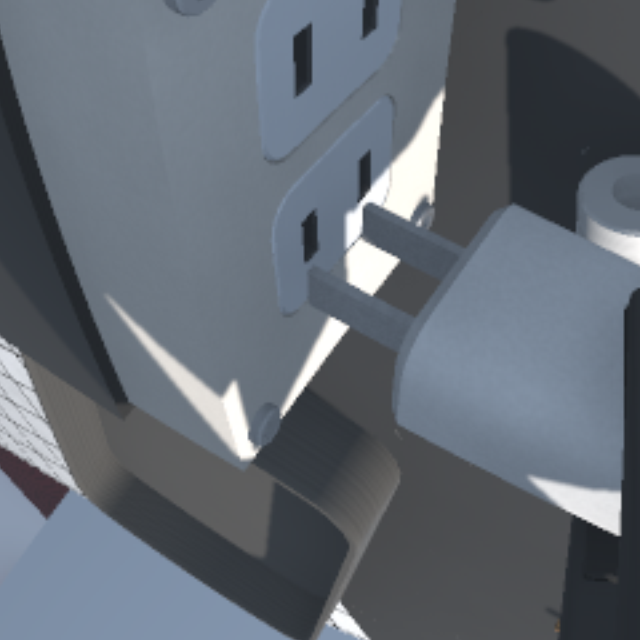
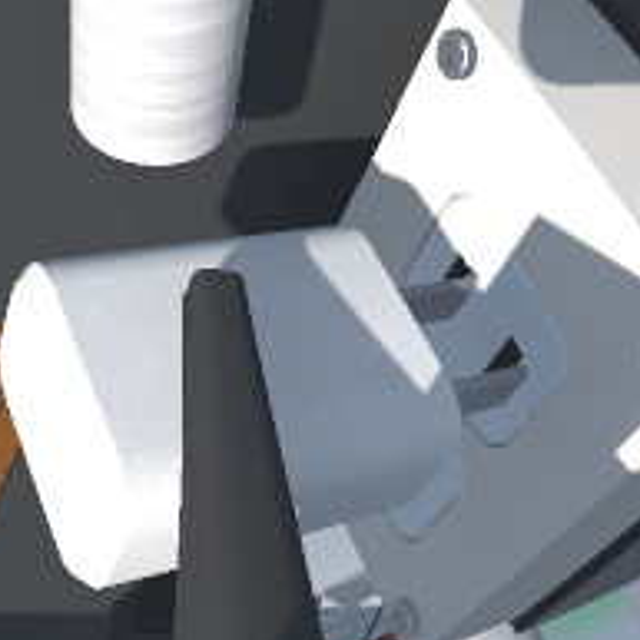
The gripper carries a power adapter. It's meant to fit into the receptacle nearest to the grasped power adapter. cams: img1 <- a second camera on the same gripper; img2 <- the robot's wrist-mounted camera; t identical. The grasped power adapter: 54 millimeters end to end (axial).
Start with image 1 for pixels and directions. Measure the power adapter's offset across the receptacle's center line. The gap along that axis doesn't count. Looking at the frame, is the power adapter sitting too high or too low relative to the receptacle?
Too low
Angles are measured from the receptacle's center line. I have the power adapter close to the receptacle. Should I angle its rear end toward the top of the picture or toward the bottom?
Top
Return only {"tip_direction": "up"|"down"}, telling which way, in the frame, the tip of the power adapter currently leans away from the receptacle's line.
{"tip_direction": "up"}
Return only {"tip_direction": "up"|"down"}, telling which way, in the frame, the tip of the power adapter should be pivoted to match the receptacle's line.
{"tip_direction": "down"}
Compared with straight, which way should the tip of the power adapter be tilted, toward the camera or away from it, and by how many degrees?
Away from the camera, 2°
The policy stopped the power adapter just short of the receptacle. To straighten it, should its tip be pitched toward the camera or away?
Its tip should be pitched away from the camera.
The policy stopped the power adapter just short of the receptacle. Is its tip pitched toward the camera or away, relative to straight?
Its tip is pitched toward the camera.
